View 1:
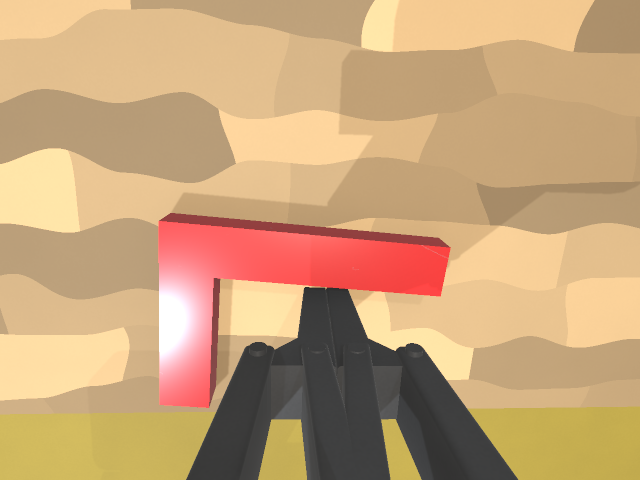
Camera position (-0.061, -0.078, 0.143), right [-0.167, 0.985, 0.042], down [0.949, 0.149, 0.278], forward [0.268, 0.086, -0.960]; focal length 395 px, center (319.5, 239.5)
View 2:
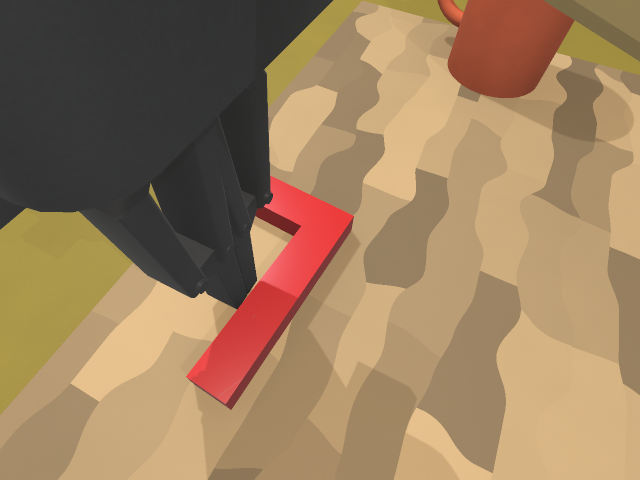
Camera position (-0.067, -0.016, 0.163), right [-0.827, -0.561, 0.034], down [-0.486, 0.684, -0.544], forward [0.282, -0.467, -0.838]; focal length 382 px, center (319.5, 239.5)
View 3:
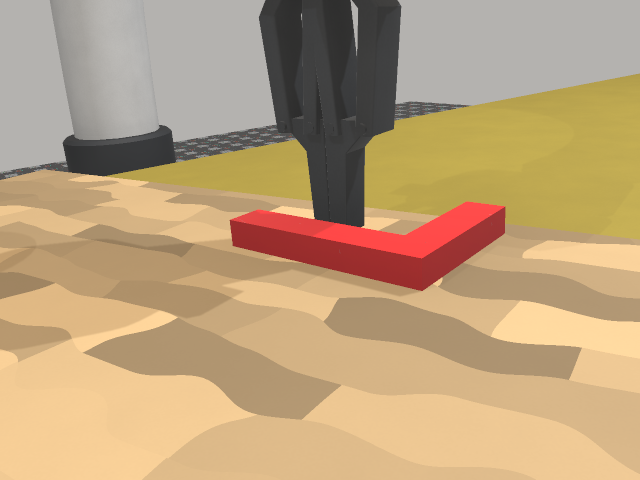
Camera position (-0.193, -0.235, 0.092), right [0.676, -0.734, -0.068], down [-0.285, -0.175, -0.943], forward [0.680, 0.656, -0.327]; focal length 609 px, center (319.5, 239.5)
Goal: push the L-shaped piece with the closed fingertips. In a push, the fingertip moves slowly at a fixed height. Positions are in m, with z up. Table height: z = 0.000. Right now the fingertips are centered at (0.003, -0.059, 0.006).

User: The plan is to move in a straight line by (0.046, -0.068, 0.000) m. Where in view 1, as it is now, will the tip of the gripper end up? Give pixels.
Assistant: (134, 389)

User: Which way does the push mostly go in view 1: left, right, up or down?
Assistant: left

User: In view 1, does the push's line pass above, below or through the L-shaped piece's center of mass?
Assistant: Below it

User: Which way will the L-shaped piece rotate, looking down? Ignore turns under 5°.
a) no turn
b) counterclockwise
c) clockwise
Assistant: c
